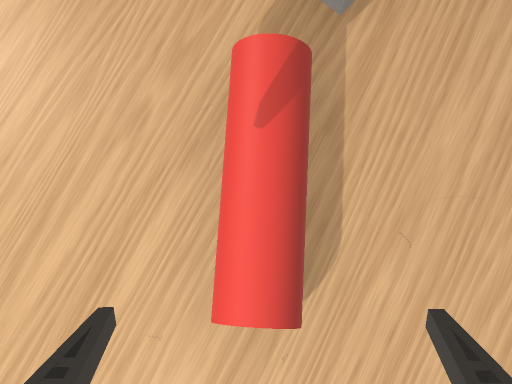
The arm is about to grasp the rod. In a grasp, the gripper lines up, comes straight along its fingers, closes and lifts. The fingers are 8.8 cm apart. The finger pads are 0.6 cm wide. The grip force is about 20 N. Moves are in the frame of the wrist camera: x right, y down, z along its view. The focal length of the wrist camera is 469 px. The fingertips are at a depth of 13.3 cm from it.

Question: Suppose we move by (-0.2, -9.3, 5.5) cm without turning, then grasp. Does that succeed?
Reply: No

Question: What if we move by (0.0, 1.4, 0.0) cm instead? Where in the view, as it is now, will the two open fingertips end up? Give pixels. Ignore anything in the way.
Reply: (115, 364) and (426, 367)

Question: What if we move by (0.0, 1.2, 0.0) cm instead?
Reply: (115, 358) and (426, 361)

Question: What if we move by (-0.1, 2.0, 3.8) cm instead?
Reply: (143, 343) and (385, 344)

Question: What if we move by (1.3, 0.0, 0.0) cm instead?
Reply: (159, 316) and (471, 317)
